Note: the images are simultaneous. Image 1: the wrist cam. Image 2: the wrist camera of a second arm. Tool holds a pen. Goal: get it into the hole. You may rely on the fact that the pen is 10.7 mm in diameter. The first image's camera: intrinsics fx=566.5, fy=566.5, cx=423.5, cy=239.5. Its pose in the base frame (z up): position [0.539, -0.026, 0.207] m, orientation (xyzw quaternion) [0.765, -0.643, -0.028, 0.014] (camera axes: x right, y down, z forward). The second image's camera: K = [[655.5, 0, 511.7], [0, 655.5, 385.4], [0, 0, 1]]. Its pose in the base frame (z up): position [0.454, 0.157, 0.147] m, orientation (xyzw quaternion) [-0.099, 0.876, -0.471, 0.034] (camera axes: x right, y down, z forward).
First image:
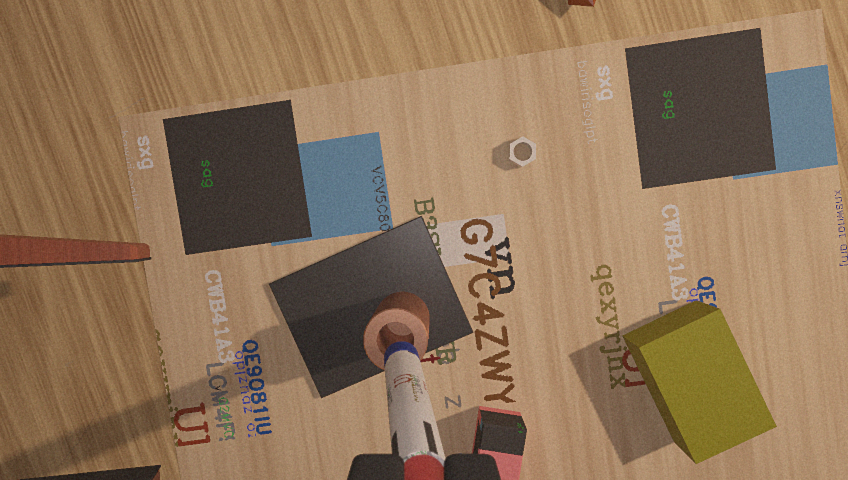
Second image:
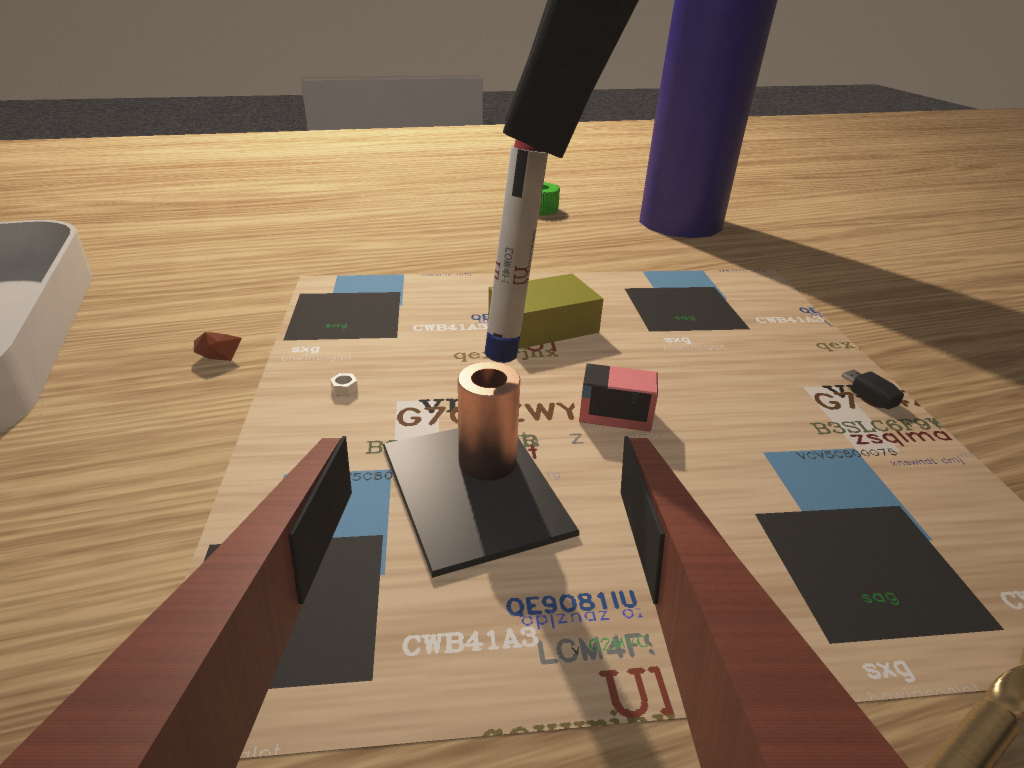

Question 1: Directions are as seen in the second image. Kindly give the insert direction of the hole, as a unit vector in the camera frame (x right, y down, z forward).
[-0.03, 0.83, 0.55]
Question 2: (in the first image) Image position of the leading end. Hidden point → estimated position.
(401, 356)
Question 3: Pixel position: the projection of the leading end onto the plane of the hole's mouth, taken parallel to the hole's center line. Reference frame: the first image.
(402, 351)
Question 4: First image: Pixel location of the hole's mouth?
(395, 340)
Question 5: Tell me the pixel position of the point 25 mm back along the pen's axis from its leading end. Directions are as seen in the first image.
(406, 390)
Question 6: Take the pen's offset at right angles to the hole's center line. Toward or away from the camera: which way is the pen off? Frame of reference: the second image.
Away from the camera
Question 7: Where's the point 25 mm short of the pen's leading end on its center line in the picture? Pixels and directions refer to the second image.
(510, 283)
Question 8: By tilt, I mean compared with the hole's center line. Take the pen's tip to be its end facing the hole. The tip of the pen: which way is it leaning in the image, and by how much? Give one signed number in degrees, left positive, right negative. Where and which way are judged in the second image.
6°
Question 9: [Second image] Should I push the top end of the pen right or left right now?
Left
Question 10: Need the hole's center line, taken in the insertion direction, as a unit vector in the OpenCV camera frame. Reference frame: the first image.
[0.03, -0.06, 1.00]
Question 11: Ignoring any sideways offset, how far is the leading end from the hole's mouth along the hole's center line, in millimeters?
6.9 mm
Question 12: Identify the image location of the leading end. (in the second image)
(500, 357)
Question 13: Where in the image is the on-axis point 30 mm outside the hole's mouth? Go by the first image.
(386, 367)
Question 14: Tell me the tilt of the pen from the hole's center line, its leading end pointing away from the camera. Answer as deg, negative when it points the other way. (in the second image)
-7
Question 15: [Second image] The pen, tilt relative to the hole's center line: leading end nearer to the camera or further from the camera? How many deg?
7° nearer
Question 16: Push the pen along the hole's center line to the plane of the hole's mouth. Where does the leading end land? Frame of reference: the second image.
(499, 374)
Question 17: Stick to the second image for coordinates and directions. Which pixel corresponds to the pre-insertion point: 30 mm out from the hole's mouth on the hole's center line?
(490, 295)
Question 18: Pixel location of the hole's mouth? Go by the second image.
(489, 378)
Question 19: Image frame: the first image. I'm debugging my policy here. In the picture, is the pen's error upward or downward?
Downward
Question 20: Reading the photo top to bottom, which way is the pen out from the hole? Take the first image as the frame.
Toward the bottom
